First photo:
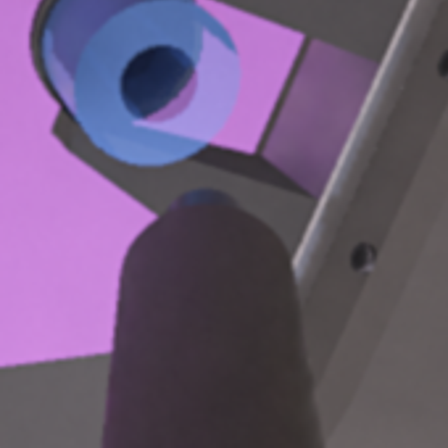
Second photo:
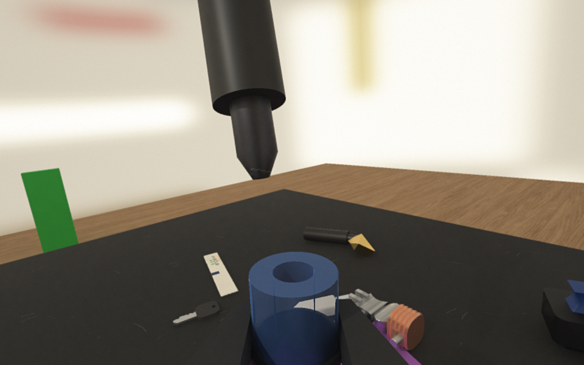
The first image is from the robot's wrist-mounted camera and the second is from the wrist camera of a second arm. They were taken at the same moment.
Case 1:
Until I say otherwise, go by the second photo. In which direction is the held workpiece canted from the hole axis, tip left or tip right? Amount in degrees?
right, 6 degrees
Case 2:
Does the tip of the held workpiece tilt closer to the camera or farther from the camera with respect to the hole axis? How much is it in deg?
closer, 17 degrees
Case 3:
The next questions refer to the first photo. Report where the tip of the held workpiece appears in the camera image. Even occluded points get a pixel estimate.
(204, 207)
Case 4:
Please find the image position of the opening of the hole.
(159, 83)
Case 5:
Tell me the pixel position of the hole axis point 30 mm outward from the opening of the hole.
(231, 161)
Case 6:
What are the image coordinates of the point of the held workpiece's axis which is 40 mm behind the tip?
(210, 389)
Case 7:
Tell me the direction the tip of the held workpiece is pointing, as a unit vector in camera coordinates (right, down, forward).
[0.00, -0.30, 0.95]
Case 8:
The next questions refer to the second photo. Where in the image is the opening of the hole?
(293, 271)
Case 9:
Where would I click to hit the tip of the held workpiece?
(261, 178)
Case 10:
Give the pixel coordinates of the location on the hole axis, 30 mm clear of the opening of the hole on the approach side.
(290, 163)
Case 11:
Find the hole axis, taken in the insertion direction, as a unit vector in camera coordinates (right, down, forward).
[0.03, 0.98, 0.20]
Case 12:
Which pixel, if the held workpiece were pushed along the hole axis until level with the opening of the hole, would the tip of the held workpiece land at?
(266, 273)
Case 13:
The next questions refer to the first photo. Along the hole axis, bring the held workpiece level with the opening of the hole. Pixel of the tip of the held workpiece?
(144, 132)
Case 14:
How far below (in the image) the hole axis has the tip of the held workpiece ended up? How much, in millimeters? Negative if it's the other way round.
+7.2
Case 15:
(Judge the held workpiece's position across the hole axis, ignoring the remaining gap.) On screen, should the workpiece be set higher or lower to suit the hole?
higher
